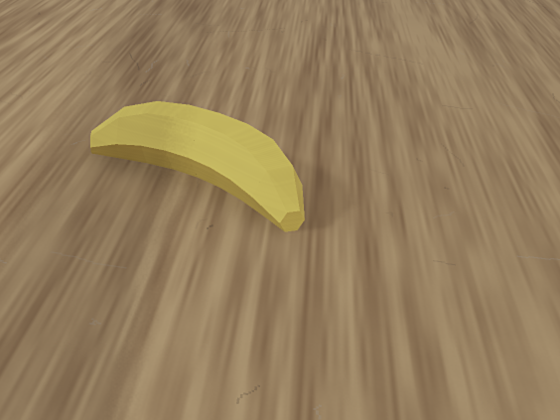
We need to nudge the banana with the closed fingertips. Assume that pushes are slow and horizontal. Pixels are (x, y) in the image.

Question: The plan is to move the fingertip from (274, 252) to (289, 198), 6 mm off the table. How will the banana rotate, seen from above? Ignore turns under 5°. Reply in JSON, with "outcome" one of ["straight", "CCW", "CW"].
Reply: {"outcome": "CCW"}
